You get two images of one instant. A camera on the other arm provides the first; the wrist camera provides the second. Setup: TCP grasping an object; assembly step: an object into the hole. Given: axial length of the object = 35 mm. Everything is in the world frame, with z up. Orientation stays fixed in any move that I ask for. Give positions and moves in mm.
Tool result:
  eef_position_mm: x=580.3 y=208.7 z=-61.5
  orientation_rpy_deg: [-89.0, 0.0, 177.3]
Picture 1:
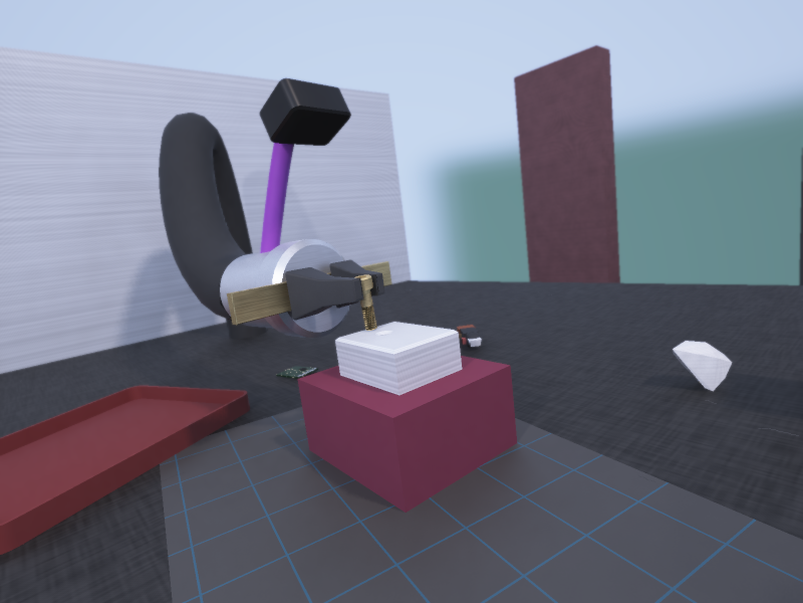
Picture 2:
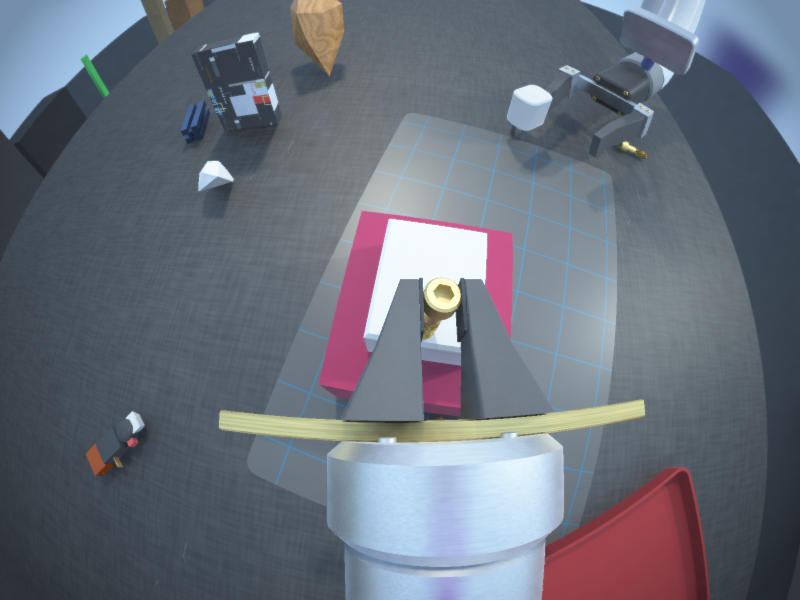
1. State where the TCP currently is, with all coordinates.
x=580.3 y=208.7 z=-61.5

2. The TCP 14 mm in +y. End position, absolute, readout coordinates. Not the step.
x=580.3 y=222.7 z=-61.5
